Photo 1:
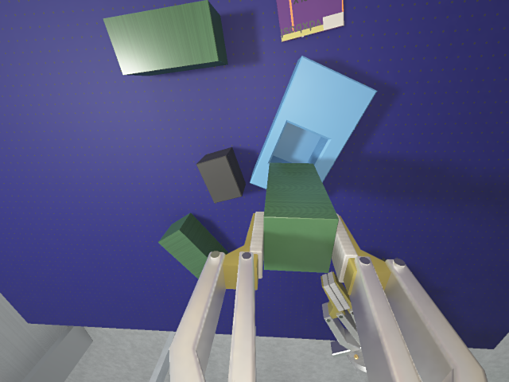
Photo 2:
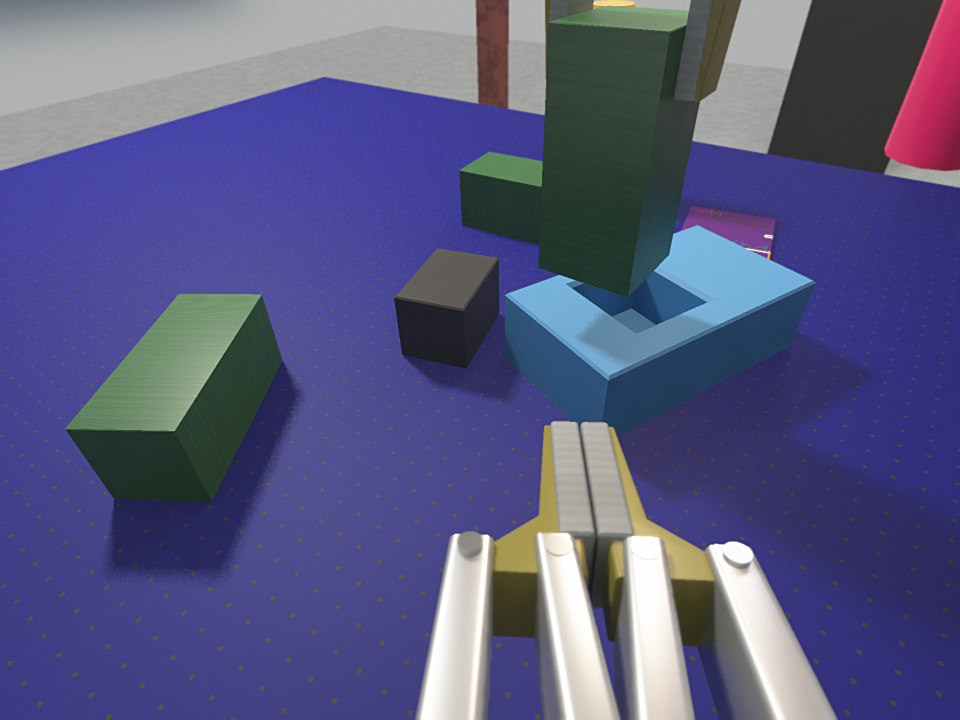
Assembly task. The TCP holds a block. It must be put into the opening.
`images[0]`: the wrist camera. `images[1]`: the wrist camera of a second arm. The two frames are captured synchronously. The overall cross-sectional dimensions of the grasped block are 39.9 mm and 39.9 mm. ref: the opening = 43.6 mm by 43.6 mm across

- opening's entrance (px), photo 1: (298, 152)
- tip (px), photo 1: (289, 182)
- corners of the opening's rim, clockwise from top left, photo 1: (287, 122), (328, 140), (307, 178), (269, 163)
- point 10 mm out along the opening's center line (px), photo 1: (299, 155)
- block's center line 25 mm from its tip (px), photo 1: (291, 195)
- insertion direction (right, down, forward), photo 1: [0.07, -0.46, 0.89]
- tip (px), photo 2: (604, 262)
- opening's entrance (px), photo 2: (638, 291)
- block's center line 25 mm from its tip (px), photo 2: (611, 205)
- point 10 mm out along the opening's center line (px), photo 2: (641, 272)
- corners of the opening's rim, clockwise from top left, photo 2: (571, 284), (640, 259), (708, 298), (636, 330)
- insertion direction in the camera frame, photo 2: [0.03, 0.77, 0.63]
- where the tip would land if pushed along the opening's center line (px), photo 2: (598, 309)
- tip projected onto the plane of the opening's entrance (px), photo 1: (288, 173)
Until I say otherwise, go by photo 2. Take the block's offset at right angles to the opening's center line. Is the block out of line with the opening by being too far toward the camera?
Yes
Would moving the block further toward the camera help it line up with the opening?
No
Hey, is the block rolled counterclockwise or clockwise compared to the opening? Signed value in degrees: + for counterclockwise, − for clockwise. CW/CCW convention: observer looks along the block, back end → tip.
+22
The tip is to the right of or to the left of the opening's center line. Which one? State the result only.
left
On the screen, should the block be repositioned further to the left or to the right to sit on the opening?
It should be repositioned further to the right.
